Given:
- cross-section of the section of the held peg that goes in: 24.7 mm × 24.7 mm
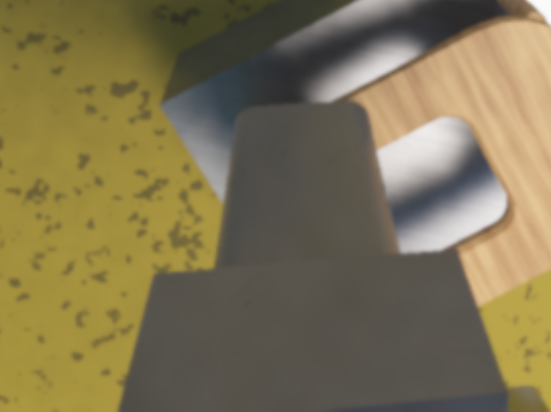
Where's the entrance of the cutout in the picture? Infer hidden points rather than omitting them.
(429, 198)
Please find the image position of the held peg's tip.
(304, 165)
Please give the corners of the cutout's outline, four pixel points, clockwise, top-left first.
(335, 175), (460, 110), (519, 219), (398, 282)
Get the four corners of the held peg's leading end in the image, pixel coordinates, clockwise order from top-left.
(233, 107), (369, 99), (372, 219), (240, 229)
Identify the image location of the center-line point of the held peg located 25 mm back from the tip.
(308, 251)
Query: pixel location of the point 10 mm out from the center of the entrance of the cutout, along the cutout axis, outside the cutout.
(439, 230)
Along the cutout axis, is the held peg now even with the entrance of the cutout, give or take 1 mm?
Yes
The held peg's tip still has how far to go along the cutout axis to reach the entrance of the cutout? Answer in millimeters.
0 mm
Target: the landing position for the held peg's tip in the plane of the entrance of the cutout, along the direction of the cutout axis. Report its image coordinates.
(304, 164)
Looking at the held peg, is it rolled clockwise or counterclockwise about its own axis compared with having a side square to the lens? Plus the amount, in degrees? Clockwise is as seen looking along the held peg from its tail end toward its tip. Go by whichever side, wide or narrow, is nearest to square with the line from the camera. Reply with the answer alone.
0°
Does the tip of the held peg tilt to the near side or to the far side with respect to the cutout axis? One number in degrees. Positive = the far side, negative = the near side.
0
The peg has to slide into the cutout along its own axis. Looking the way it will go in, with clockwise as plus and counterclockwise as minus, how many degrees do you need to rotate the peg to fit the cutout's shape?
-26°
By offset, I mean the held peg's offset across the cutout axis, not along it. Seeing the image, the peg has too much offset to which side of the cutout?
The left
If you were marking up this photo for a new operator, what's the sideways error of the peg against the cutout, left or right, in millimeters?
Left, 22 mm
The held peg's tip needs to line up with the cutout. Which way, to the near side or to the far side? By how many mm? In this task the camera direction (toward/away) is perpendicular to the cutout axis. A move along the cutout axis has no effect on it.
12 mm to the far side
